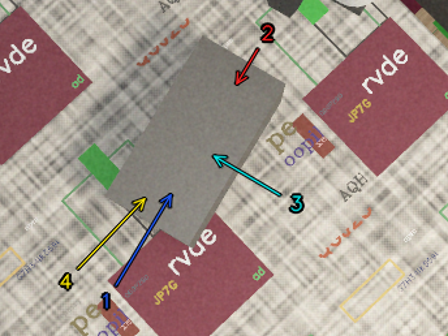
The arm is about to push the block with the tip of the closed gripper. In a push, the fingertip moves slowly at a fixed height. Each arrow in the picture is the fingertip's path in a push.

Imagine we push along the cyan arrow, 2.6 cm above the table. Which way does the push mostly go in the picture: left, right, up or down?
left

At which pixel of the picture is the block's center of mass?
(197, 146)

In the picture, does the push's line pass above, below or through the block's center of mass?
Through it

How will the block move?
It slides along with almost no turn.
